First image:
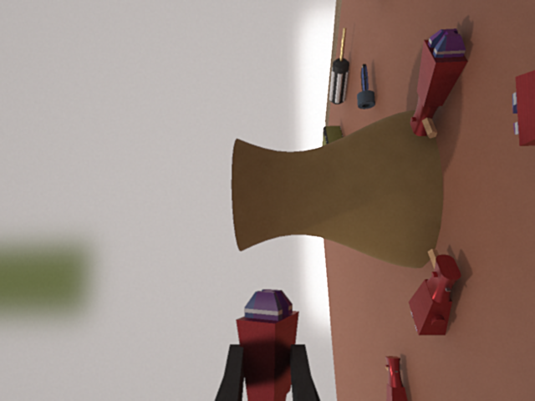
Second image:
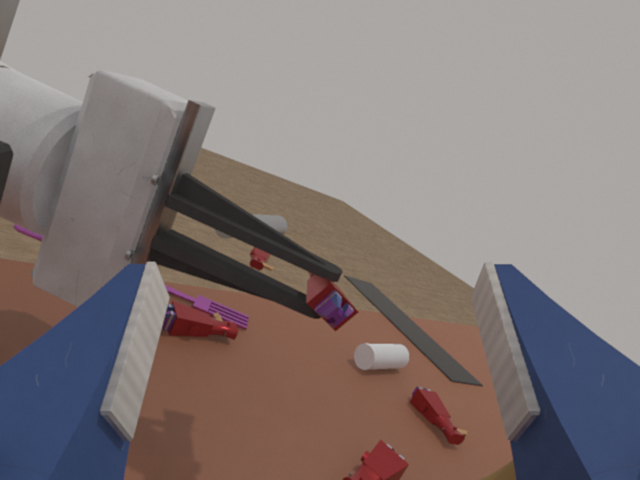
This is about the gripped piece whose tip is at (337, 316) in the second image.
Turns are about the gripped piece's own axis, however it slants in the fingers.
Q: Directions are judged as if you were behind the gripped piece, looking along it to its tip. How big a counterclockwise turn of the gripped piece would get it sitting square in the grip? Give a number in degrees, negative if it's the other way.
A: -26

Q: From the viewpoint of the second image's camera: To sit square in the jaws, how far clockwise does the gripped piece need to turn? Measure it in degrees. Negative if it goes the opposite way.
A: -26

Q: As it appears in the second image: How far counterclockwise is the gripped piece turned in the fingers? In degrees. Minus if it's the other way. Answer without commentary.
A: -26
